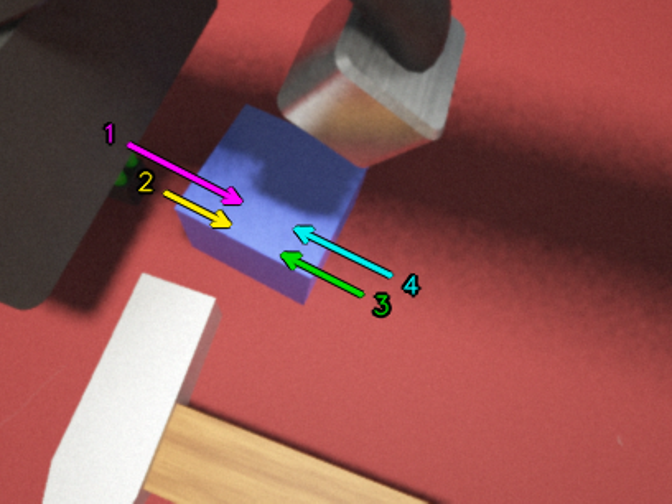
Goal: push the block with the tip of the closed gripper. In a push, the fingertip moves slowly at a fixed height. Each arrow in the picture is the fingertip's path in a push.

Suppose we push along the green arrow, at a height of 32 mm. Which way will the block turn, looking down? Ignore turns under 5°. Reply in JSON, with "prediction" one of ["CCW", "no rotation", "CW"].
{"prediction": "CW"}

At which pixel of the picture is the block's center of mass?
(275, 206)

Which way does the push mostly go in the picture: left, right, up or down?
left

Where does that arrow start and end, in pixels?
From (361, 294) to (284, 255)
